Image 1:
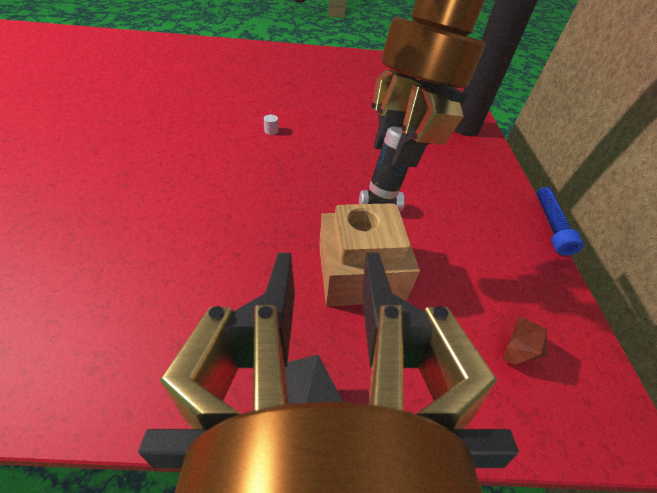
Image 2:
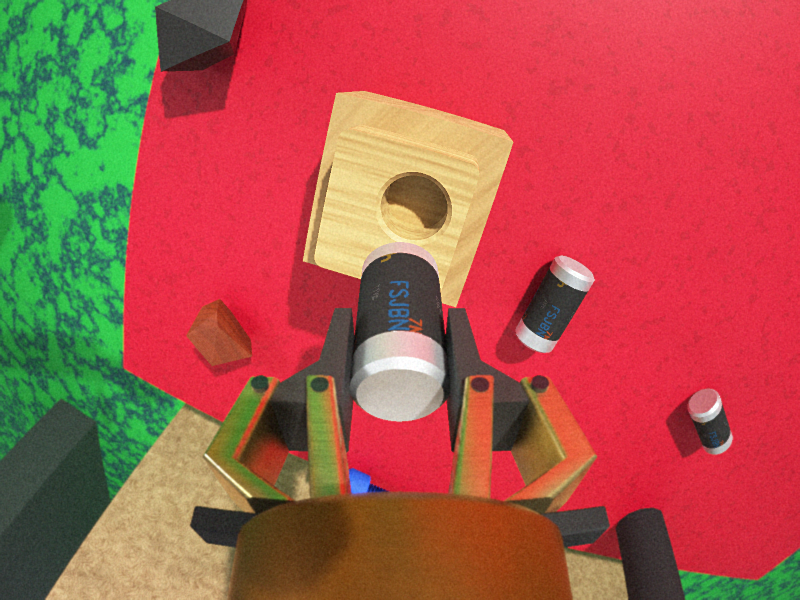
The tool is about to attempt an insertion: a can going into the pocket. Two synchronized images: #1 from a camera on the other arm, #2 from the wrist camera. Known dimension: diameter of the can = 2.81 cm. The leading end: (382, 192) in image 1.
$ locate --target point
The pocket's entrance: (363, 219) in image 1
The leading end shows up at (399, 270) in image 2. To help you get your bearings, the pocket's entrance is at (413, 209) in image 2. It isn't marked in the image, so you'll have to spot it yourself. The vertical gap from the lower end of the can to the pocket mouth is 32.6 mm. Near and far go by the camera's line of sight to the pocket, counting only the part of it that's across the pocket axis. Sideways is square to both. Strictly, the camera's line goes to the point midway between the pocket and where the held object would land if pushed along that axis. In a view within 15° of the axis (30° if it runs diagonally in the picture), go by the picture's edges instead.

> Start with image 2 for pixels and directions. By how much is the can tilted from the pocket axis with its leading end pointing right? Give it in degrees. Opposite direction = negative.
-13
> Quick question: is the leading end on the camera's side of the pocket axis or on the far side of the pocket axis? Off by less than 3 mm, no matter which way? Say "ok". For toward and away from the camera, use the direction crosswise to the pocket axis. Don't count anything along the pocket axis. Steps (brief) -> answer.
Image 2: leading end at (399, 270), pocket at (413, 209)
Image 1: leading end at (382, 192), pocket at (363, 219)
Let g be the gap along the axis, d the offset away from image 2's camera, and s the offset to the right in image 2
s ≈ 4.5 mm
In image 2 it looks 22.6 mm out along the axis: 0.3 g + 0.95 d - 0.04 s = 22.6
In image 1 it looks 28.4 mm out along the axis: 0.72 g + 0.14 d + 0.68 s = 28.4
Solving: g = 32.5 mm, d = 13.7 mm
=> Far side
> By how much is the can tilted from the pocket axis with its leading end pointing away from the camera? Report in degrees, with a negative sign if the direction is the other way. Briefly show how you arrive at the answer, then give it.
Leading end at (399, 270)
50 mm back along its center line: (399, 374)
If it were straight, that would be at (372, 343)
The difference has a component of 22.2 px away from the camera
At about 2.88 px/mm, that's 22.2 / 2.88 = 7.7 mm
Its rear end leans asin(7.7 / 50) = 9° that way, so its leading end points towards the camera
=> -9
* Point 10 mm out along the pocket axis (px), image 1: (365, 212)
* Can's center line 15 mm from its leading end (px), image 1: (388, 177)
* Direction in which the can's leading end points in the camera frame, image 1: [-0.22, 0.78, 0.59]
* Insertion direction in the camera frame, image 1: [-0.06, 0.65, 0.76]
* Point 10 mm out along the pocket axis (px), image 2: (410, 216)
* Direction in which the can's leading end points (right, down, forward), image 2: [0.00, -0.64, 0.76]
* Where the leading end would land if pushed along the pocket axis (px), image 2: (411, 241)
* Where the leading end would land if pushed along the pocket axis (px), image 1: (376, 216)
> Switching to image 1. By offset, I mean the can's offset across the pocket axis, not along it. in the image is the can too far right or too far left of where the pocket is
too far right
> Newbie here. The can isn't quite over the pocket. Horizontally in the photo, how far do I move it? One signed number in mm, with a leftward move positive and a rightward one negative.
+12.4 mm
